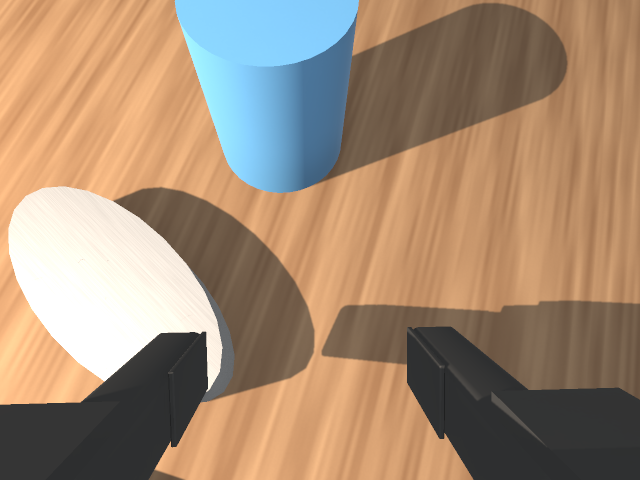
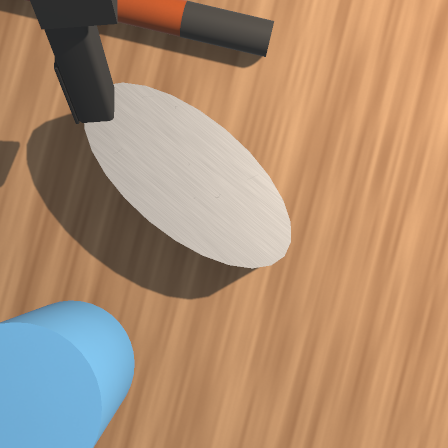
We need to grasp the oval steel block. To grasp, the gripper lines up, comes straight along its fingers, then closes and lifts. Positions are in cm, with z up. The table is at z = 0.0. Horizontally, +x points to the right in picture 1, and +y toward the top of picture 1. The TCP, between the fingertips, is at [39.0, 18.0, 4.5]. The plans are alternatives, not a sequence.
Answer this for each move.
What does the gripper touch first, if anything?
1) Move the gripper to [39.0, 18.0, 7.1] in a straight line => Nothing
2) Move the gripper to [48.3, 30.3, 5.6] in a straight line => Nothing
